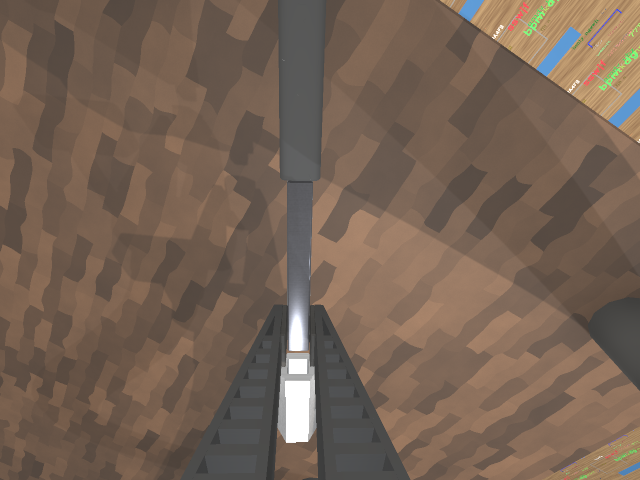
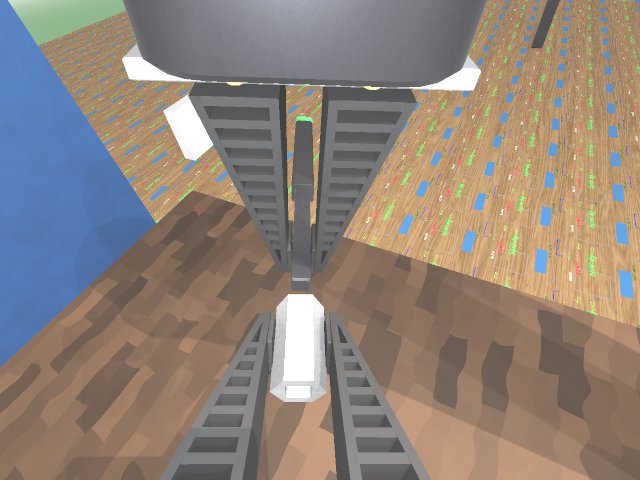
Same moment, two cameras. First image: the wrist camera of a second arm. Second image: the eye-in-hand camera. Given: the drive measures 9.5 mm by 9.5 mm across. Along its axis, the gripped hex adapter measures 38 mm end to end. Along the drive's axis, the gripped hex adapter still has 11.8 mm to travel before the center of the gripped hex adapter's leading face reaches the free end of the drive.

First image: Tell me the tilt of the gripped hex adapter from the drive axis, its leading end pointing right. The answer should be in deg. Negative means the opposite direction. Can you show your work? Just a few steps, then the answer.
Leading end at (297, 366)
30 mm back along its center line: (297, 414)
If it were straight, that would be at (297, 414)
The difference has a component of 0.0 px left
At about 2.0 px/mm, that's 0.0 / 2.0 = 0.0 mm
Its rear end leans asin(0.0 / 30) = 0° that way
=> 0
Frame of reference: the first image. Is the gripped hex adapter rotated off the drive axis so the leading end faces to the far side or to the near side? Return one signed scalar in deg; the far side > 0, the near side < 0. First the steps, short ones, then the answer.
Leading end at (297, 366)
30 mm back along its center line: (297, 414)
If it were straight, that would be at (297, 414)
The difference has a component of 0.0 px to the far side
At about 1.71 px/mm, that's 0.0 / 1.71 = 0.0 mm
Its rear end leans asin(0.0 / 30) = 0° that way
=> 0
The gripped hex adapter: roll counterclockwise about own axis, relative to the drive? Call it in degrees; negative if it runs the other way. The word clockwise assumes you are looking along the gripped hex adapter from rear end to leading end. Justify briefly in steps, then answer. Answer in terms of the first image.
Across its leading end, its midline runs from (276, 366) to (319, 366)
Matched to the drive, that would run from (276, 366) to (319, 366)
So it's rolled about 0°
=> 0
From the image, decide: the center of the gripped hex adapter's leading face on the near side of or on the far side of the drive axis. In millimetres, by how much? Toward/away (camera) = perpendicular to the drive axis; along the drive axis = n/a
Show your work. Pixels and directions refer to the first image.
The first image: leading end at (297, 366), drive at (298, 345)
The second image: leading end at (300, 306), drive at (300, 286)
Let g be the gap along the axis, d the offset away from the first image's camera, and s the offset to the right in the first image
s ≈ 0.0 mm
In the first image it looks 9.2 mm out along the axis: 0.78 g - 0.63 d = 9.2
In the second image it looks 9.1 mm out along the axis: 0.78 g + 0.63 d = 9.1
Solving: g = 11.7 mm, d = -0.1 mm
=> 0.1 mm to the near side
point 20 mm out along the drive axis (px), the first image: (297, 379)
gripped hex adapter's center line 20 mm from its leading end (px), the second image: (299, 347)
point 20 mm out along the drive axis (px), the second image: (300, 322)
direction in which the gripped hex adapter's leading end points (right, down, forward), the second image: [-0.01, -0.68, 0.74]
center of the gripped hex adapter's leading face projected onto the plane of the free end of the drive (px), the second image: (300, 286)
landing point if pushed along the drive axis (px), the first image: (298, 345)
